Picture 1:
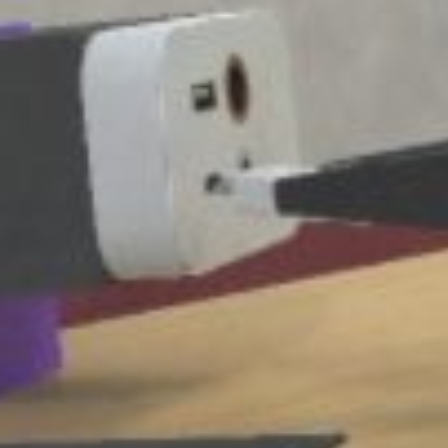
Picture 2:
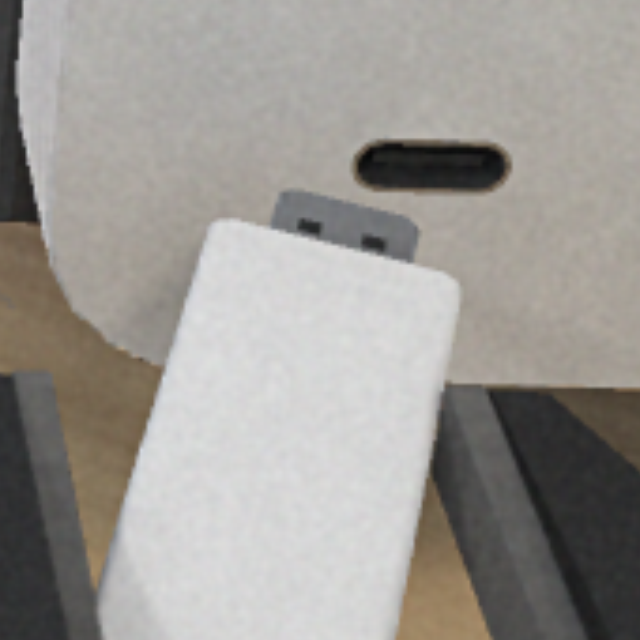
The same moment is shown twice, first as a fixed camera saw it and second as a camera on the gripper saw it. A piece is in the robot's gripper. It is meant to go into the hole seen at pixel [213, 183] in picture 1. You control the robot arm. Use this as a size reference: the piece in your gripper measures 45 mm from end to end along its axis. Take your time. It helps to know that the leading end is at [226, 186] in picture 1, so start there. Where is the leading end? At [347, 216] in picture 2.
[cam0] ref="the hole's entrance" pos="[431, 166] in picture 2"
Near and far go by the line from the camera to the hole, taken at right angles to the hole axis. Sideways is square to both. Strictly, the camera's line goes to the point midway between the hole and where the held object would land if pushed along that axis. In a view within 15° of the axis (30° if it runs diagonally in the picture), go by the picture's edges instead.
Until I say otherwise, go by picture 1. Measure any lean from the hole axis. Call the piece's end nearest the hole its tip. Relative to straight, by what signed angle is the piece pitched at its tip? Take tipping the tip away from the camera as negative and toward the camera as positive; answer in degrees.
-20°

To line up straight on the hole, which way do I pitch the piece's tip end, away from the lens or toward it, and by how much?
Toward the lens, 20°

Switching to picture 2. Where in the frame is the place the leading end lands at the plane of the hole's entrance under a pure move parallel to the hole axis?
[329, 166]

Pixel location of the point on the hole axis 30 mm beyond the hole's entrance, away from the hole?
[575, 505]

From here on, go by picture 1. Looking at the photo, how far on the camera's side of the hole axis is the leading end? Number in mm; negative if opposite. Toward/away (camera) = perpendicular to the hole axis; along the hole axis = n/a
6.1

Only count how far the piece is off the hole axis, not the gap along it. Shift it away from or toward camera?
Away

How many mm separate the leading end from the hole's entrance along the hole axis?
5.1 mm

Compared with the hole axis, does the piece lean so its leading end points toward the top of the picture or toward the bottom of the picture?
up

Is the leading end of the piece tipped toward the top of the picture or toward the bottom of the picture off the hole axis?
up

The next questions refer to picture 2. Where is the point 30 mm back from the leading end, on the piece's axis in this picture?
[255, 583]

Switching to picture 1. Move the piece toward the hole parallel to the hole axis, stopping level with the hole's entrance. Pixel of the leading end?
[202, 187]

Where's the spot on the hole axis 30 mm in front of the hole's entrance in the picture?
[358, 173]
